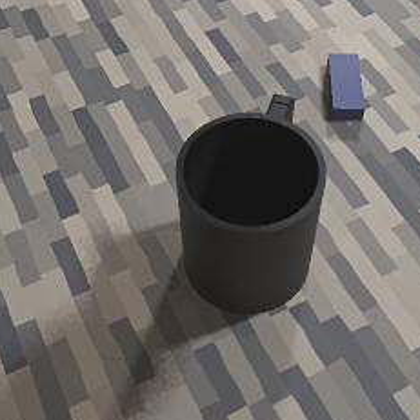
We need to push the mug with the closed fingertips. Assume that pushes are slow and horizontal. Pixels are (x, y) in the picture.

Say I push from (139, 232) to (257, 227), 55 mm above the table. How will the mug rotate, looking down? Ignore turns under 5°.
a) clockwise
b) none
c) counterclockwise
c
